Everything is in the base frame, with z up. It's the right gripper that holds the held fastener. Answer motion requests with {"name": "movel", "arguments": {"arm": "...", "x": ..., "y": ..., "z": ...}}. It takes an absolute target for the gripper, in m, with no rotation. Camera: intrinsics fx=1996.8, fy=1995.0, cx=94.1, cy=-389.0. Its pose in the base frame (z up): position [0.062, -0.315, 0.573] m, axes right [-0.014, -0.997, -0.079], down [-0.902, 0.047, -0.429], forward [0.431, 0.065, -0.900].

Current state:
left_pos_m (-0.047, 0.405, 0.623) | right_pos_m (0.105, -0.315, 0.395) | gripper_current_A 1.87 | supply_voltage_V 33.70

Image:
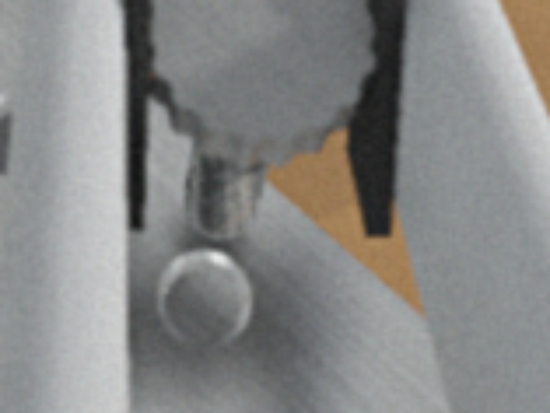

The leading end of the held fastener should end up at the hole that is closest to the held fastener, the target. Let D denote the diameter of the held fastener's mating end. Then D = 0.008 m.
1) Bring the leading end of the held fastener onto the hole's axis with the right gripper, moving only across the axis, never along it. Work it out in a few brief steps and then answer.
Now at (0.105, -0.315, 0.395)
Move by (-0.009, 0.002, 0.001)
x: 0.105 - 0.009 = 0.096
y: -0.315 + 0.002 = -0.313
z: 0.395 + 0.001 = 0.396
Answer: {"name": "movel", "arguments": {"arm": "right", "x": 0.096, "y": -0.313, "z": 0.396}}
